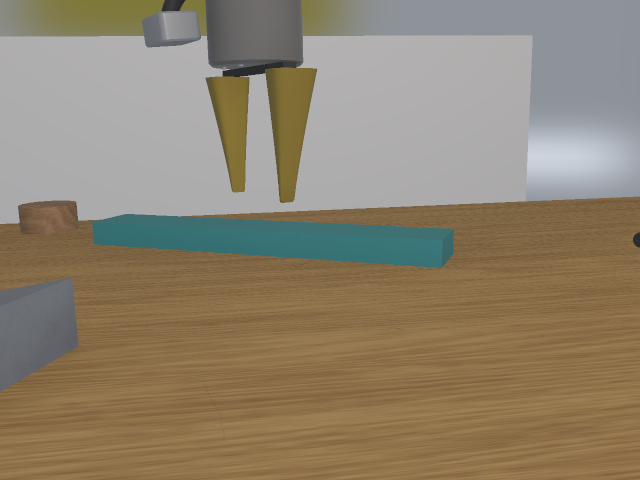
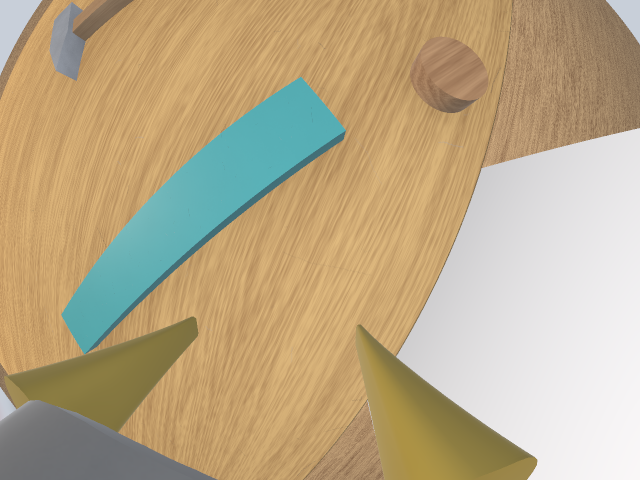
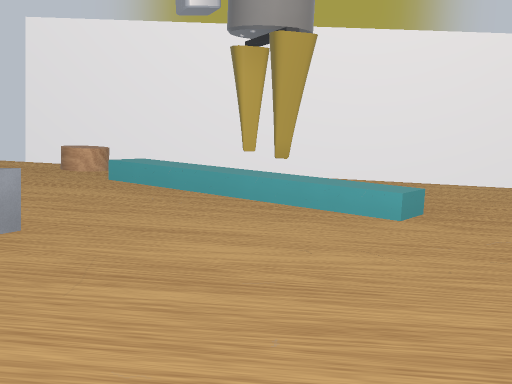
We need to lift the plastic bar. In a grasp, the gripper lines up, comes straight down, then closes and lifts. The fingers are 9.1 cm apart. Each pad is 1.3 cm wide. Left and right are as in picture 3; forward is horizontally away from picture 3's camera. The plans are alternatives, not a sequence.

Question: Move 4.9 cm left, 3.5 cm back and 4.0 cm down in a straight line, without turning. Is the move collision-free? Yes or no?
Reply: No

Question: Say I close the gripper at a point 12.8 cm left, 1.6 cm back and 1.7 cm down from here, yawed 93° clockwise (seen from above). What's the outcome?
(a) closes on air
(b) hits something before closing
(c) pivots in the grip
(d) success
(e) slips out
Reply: e

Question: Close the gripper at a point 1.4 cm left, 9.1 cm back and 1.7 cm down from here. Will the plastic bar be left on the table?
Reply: Yes.
